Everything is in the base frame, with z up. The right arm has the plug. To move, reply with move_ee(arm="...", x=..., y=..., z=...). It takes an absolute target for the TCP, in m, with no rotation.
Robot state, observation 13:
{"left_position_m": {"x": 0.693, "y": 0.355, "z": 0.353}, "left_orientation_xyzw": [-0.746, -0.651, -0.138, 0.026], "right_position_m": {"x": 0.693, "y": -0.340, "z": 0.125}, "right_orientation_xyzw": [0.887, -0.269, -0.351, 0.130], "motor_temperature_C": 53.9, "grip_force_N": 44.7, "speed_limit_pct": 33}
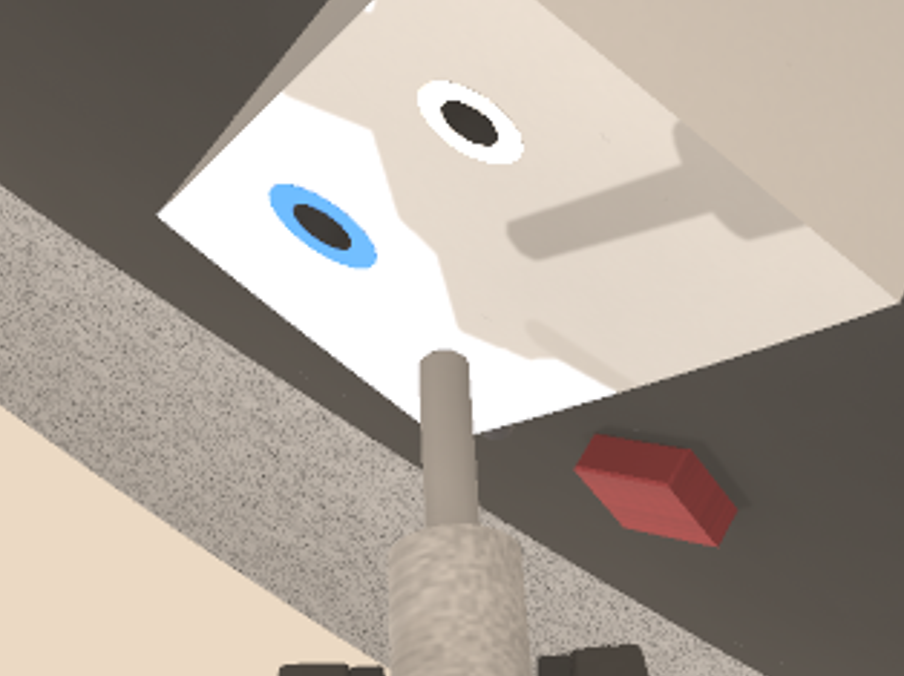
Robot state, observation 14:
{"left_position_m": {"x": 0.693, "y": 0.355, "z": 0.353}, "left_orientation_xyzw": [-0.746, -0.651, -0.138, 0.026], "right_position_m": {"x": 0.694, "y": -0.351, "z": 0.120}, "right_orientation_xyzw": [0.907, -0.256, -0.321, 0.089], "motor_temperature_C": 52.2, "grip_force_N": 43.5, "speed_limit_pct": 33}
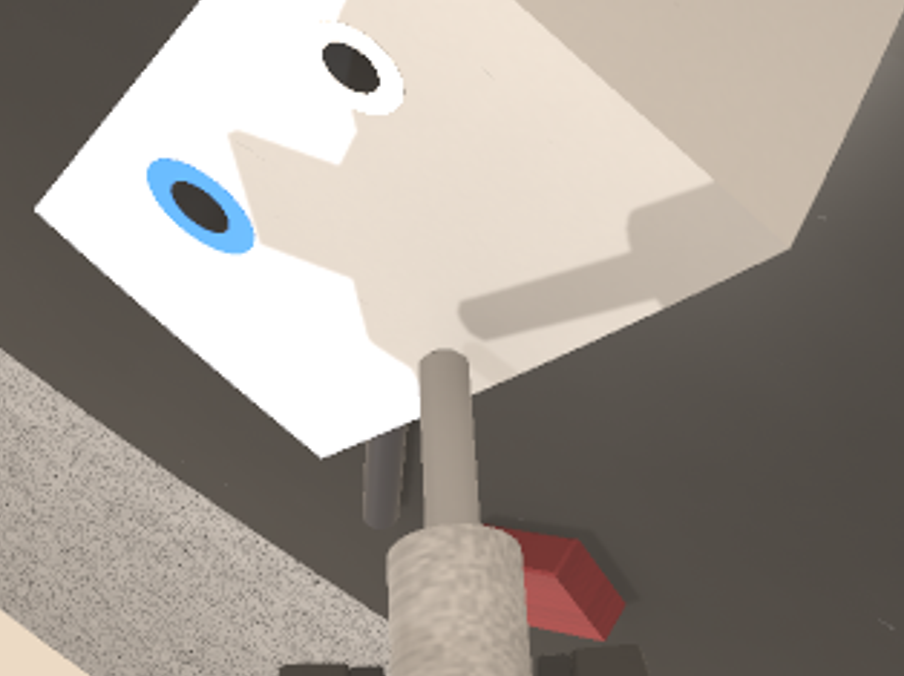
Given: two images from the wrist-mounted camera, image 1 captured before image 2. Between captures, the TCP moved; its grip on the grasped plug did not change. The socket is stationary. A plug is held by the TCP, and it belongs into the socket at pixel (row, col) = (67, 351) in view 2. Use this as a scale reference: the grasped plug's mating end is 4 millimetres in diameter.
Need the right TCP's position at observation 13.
{"x": 0.693, "y": -0.340, "z": 0.125}
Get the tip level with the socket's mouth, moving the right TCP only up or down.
move_ee(arm="right", x=0.694, y=-0.351, z=0.117)
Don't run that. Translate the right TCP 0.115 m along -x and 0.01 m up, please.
move_ee(arm="right", x=0.579, y=-0.351, z=0.130)
